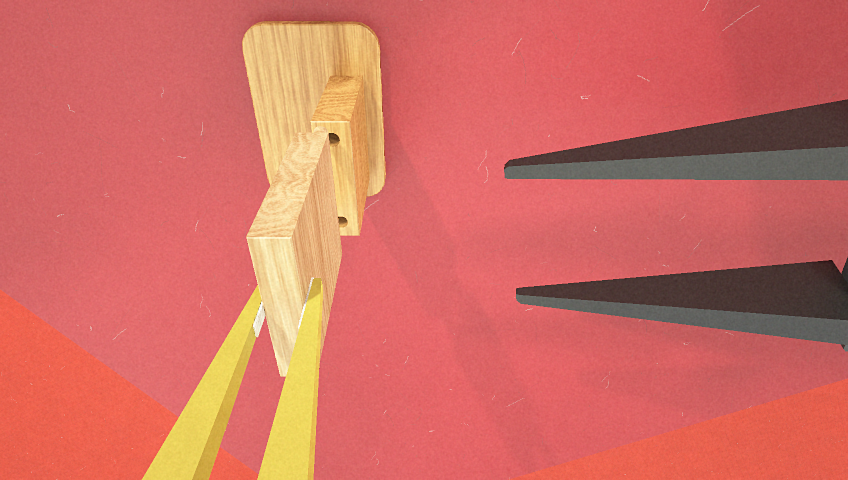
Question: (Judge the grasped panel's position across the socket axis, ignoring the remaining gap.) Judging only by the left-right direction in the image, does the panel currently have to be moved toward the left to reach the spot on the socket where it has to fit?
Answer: No

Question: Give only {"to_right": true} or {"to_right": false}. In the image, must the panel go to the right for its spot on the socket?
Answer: {"to_right": true}

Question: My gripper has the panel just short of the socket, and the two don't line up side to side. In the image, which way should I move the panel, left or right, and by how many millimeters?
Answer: Right, 4.2 mm

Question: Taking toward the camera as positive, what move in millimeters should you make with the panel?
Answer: -4.1 mm
